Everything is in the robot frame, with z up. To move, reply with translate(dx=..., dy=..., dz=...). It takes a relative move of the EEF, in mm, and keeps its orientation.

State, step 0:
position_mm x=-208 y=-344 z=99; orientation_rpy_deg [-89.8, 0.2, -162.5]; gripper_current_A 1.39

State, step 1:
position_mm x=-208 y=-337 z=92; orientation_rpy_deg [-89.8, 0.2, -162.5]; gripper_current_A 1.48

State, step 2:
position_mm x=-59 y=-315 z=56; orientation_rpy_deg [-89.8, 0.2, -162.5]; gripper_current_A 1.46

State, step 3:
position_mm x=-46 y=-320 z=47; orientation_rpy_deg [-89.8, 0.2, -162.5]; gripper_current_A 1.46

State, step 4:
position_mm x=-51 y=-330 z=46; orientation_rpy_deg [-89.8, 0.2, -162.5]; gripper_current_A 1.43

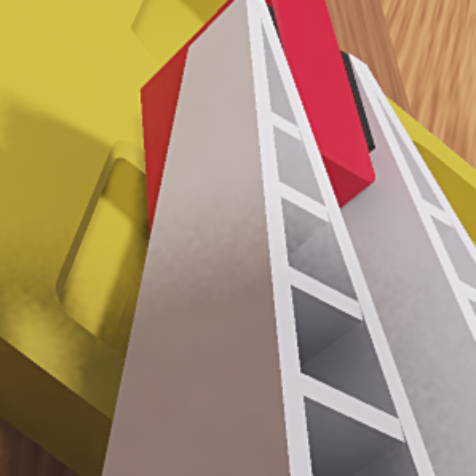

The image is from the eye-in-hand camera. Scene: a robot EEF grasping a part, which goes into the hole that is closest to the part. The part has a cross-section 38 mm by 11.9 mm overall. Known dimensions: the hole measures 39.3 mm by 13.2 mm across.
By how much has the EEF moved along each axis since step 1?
x=157 y=7 z=-46

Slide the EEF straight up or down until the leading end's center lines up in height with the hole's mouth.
translate(dx=0, dy=0, dz=-12)

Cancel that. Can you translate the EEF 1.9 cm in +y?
translate(dx=0, dy=19, dz=0)
